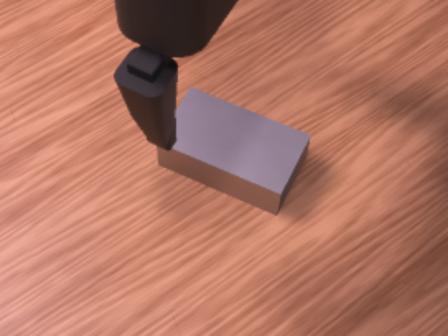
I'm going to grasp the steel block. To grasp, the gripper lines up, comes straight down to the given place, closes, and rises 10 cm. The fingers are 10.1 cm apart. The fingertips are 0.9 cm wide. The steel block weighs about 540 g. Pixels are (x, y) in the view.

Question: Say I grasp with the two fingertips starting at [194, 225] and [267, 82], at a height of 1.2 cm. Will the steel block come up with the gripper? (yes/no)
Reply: yes
